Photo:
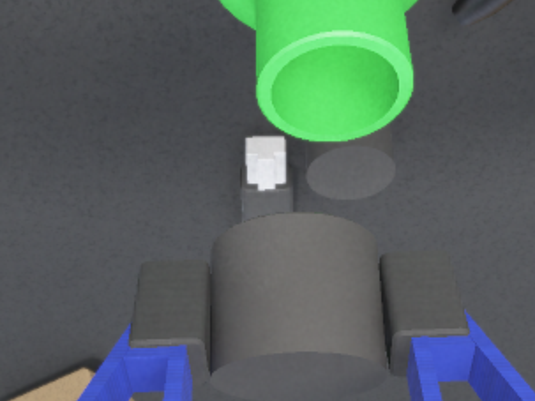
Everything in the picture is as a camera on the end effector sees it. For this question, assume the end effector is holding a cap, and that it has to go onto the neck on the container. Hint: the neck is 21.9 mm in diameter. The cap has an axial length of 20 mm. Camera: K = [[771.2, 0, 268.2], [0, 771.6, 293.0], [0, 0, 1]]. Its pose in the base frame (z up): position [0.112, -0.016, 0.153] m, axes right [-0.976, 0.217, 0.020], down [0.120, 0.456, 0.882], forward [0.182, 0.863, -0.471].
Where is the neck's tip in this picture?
(334, 93)
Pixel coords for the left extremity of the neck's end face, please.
(260, 99)
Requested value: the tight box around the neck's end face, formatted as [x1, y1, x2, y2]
[259, 36, 410, 141]
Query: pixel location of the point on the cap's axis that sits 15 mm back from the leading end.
(297, 343)
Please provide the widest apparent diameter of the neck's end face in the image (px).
151 px
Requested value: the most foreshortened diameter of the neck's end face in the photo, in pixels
104 px
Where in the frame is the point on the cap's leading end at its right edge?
(376, 246)
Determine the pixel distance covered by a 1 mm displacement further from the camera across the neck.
5.0
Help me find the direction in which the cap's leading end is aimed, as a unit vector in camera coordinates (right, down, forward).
[-0.02, -0.92, 0.39]
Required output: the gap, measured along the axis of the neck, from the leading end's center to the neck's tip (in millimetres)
14.2 mm
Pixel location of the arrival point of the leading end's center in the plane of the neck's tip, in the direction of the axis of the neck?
(290, 175)
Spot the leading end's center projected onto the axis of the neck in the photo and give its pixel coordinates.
(341, 175)
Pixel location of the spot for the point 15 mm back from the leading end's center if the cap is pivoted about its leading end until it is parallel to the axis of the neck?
(297, 340)
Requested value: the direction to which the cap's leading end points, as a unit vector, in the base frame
[-0.02, -0.09, -1.00]
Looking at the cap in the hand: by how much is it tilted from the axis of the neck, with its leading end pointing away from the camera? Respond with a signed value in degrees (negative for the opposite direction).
-5
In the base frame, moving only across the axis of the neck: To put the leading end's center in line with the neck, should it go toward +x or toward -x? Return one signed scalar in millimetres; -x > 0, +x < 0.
9.6
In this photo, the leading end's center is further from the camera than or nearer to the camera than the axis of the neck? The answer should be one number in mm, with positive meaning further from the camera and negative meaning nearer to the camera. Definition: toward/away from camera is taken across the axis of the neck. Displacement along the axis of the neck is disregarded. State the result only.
18.2
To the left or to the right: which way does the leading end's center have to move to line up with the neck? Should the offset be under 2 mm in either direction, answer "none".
right
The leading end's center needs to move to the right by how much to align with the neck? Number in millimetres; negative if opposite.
7.3
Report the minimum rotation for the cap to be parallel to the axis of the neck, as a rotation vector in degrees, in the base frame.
[5, -1, 0]
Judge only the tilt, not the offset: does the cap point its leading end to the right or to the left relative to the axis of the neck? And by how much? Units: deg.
0 degrees
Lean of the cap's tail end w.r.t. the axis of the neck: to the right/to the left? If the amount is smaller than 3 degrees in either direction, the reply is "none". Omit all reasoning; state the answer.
none
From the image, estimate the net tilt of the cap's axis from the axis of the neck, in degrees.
5 degrees
